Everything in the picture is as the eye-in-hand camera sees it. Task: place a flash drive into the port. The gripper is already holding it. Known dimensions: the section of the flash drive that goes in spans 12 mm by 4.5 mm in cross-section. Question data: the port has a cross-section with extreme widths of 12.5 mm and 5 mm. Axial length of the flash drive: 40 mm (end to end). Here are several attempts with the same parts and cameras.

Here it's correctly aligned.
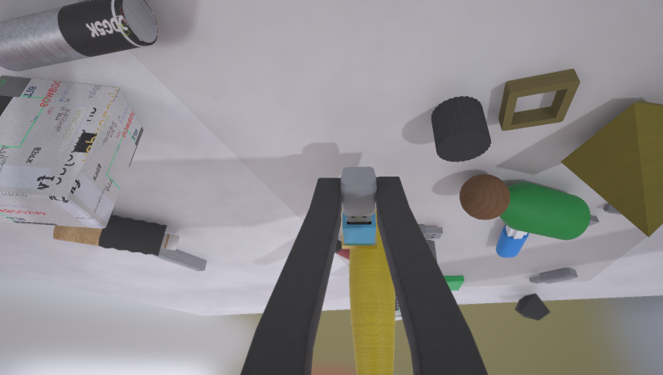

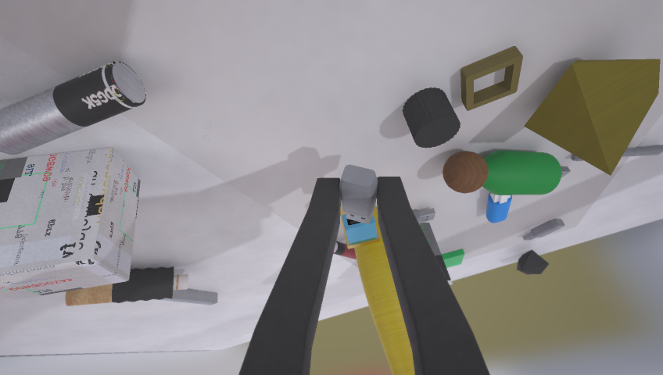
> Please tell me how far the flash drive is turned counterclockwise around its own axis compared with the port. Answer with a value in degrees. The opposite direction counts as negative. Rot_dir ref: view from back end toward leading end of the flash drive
-30

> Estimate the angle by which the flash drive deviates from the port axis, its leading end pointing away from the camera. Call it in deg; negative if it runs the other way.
0

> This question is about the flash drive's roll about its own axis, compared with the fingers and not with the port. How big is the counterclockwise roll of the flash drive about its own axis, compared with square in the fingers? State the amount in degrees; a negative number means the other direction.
-17

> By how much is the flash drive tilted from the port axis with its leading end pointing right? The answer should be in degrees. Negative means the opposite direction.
-4

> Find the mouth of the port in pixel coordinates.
(358, 218)

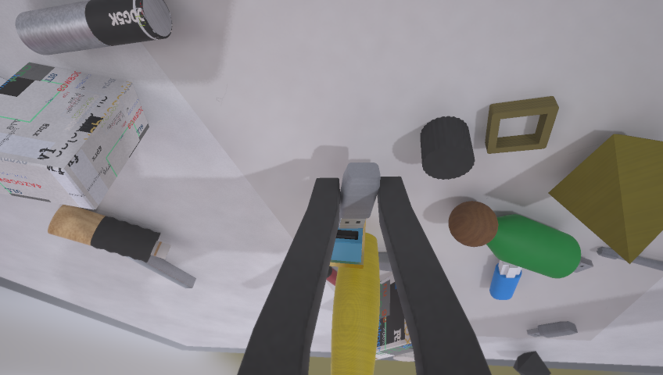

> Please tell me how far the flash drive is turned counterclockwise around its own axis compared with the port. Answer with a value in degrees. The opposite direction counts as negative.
11

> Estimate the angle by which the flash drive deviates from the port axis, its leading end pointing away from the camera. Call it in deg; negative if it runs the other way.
-1

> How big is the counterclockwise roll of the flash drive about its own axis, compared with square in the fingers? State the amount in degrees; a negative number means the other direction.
6

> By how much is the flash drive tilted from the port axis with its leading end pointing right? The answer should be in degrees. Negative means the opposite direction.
-8

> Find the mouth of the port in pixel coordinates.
(346, 234)

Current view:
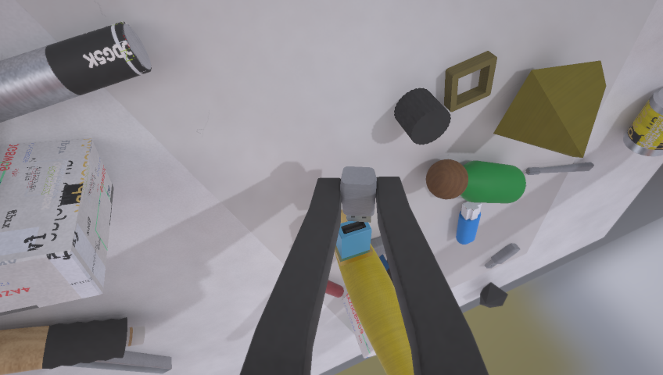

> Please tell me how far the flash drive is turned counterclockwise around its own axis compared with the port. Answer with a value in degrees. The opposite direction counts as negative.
-26

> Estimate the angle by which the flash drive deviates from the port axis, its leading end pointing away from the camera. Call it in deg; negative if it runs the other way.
11

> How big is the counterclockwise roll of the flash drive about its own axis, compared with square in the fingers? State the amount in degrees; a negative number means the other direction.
-5

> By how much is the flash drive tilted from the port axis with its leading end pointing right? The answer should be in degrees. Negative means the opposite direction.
2

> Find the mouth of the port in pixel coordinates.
(353, 226)

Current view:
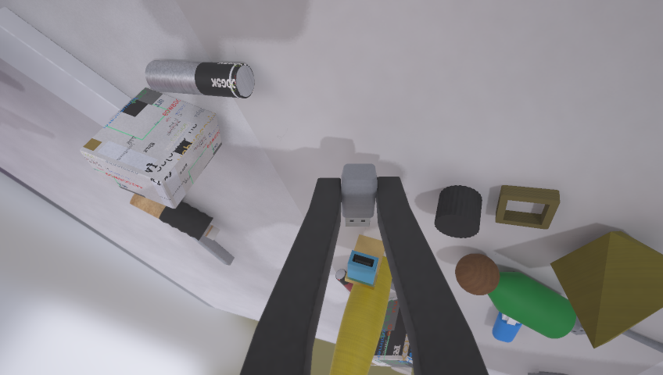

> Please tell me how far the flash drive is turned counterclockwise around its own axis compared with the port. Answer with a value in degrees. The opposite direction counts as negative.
17

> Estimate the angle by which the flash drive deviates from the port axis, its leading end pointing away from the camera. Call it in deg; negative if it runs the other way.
0

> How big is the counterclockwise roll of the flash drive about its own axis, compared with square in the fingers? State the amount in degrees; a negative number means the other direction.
0

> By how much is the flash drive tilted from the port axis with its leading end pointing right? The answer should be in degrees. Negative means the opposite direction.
0

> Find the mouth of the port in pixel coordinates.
(363, 260)

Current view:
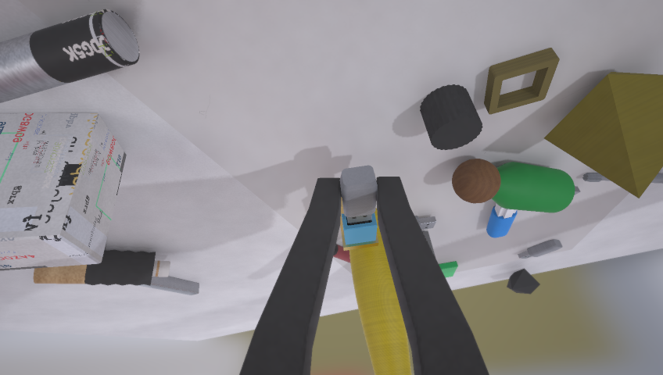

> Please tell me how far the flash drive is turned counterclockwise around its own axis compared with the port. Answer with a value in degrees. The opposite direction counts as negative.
0

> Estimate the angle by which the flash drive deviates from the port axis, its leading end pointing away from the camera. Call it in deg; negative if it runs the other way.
0

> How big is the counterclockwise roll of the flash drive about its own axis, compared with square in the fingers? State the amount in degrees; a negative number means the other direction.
8

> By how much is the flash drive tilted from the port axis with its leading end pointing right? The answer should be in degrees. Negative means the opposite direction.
0

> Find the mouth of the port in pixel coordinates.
(359, 219)
